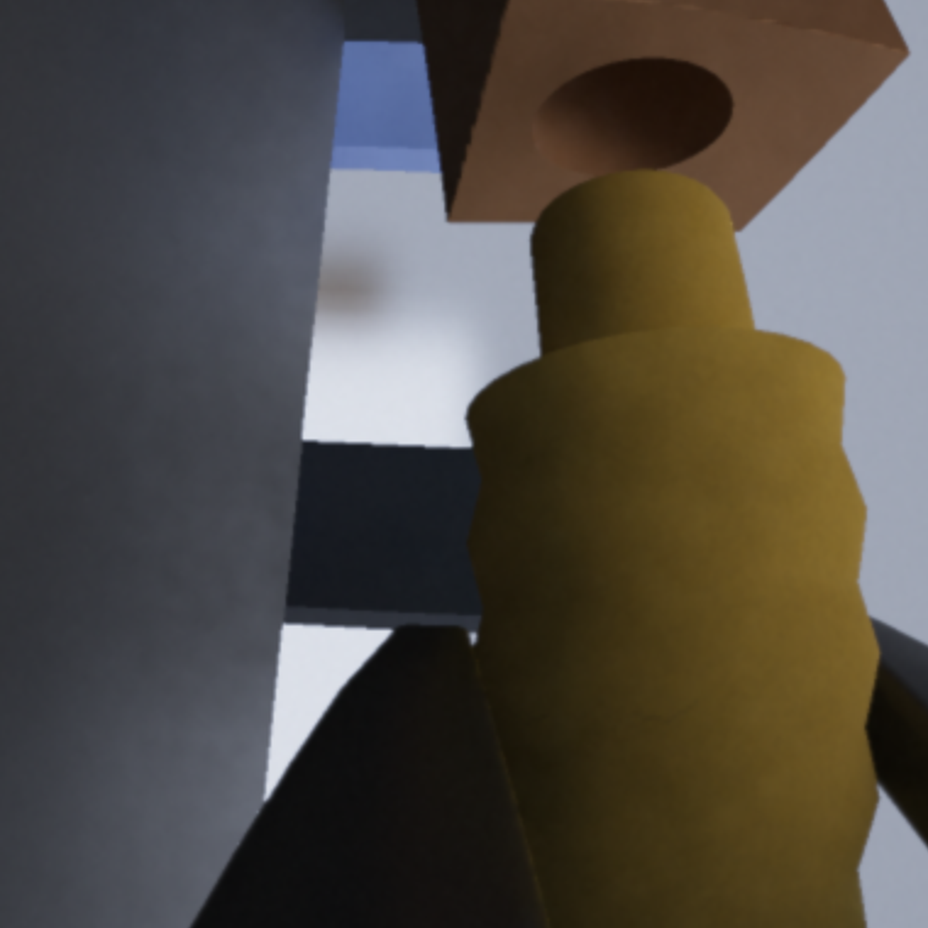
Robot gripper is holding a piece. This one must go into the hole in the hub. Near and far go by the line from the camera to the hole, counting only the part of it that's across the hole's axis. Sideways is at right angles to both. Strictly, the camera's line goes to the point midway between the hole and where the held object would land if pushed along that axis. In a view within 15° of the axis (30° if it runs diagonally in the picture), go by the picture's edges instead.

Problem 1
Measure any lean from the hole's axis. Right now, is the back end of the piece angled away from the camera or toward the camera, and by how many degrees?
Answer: Toward the camera, 7 degrees
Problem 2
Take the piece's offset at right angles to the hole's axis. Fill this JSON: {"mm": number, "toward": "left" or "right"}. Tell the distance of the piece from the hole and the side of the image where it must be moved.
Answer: {"mm": 3.6, "toward": "right"}
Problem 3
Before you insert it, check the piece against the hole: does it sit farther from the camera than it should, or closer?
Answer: Closer
